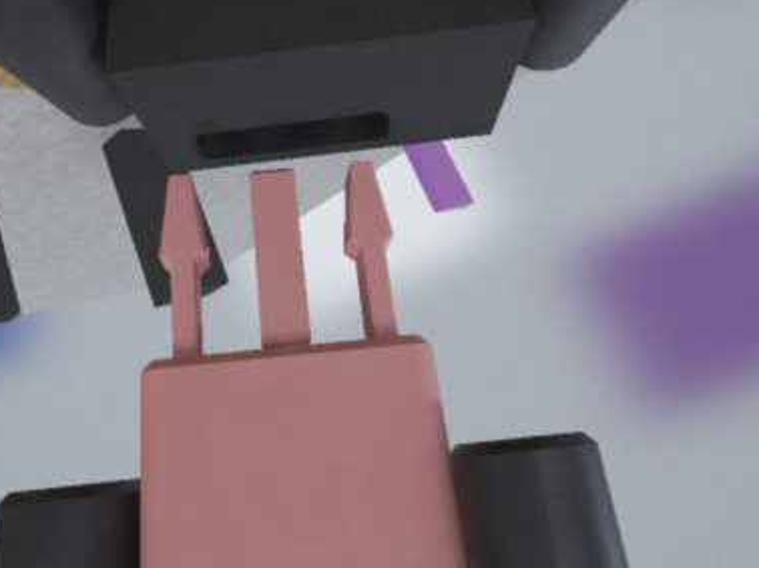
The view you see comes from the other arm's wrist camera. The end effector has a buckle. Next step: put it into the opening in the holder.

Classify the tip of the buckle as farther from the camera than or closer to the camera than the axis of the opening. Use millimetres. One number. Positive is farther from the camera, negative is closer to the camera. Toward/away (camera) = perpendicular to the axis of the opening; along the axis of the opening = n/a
-10

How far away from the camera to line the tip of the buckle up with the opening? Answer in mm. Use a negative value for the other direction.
+10

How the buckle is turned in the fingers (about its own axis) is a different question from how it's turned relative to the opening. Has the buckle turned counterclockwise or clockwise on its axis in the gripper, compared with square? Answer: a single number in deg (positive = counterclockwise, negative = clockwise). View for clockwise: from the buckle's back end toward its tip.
-10

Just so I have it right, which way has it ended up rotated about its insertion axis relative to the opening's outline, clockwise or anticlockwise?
Clockwise

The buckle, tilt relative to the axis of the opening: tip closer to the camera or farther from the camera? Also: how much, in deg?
0 degrees
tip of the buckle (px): (271, 179)
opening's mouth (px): (290, 137)
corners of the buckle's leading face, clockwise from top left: (168, 176), (372, 159), (364, 183), (176, 198)
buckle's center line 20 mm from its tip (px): (287, 368)
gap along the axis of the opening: 9 mm
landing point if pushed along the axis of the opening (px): (264, 105)
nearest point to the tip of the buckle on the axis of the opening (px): (297, 205)
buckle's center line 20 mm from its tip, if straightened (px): (287, 368)
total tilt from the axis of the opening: 0 degrees
